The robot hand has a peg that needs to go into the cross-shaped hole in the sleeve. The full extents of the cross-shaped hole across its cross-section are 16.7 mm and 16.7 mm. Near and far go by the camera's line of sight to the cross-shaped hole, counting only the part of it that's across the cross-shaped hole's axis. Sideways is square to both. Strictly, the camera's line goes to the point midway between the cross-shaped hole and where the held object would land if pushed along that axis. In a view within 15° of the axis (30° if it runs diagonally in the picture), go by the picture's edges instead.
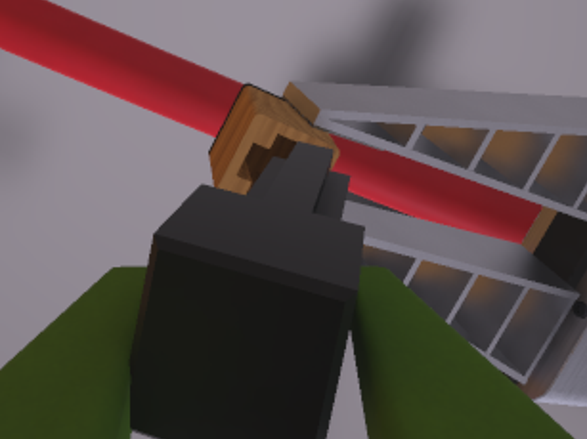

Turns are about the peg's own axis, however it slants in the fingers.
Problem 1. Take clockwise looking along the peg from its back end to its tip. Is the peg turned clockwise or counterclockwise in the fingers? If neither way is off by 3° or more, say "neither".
clockwise
